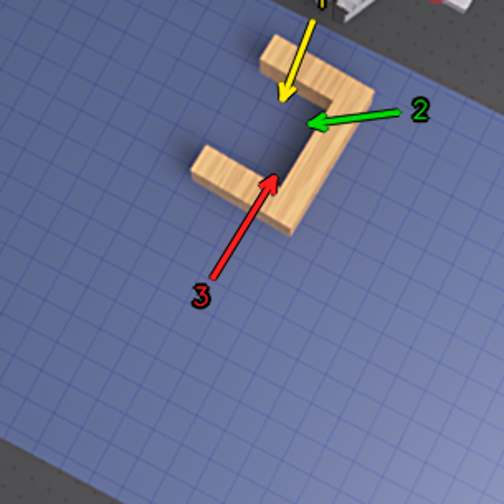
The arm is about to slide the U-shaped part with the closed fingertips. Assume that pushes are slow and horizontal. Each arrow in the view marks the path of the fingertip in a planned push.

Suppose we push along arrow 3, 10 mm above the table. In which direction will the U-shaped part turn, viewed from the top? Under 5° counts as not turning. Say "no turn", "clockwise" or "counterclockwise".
no turn
